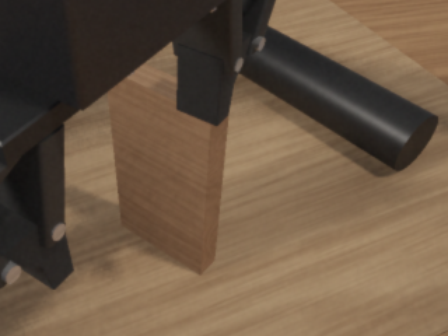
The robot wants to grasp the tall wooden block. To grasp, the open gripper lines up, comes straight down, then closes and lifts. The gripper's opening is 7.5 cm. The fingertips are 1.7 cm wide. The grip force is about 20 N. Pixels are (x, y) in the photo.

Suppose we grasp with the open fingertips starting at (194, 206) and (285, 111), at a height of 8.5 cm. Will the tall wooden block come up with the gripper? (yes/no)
no
